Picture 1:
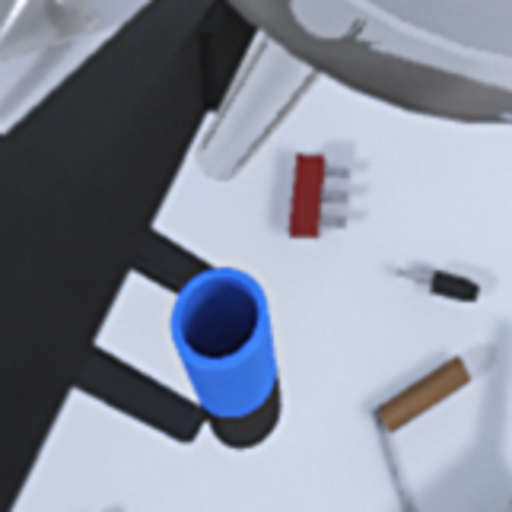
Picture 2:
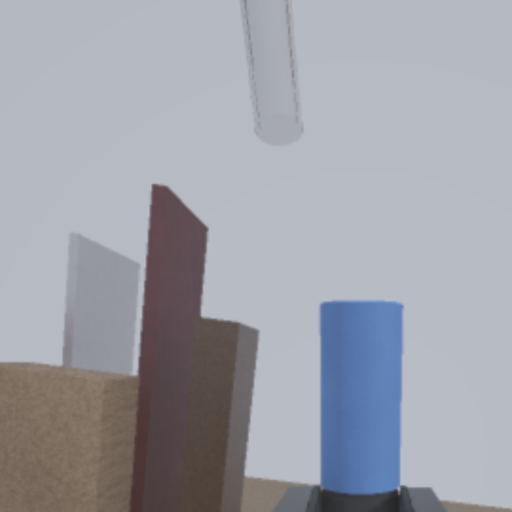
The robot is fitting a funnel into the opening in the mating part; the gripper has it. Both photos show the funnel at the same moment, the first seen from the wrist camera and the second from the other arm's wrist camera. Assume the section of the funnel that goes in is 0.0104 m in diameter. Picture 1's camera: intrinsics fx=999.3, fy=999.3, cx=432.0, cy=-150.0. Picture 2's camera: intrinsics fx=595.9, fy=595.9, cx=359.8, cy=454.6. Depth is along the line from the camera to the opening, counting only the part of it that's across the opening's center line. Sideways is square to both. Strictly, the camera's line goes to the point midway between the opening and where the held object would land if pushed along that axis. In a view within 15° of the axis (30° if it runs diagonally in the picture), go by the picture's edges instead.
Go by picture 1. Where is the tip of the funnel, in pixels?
[221, 154]
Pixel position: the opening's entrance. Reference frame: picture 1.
[219, 316]
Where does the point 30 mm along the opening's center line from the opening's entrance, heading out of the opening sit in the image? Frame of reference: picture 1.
[202, 256]
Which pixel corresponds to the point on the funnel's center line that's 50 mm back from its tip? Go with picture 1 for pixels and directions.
[326, 4]
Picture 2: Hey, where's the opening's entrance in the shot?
[361, 303]
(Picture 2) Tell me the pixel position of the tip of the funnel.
[279, 130]
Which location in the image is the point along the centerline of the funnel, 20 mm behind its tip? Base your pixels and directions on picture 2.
[268, 27]
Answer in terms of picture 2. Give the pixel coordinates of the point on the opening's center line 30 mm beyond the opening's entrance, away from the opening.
[363, 135]
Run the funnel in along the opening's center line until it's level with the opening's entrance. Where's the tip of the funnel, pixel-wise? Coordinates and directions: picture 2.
[281, 300]
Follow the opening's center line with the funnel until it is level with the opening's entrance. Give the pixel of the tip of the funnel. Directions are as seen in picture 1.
[234, 221]
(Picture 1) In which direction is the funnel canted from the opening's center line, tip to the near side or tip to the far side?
Far side
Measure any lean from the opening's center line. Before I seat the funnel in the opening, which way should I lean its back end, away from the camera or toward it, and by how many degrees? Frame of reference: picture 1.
Away from the camera, by 8 degrees.
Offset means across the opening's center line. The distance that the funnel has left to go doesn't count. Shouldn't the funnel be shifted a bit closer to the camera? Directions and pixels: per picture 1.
Yes
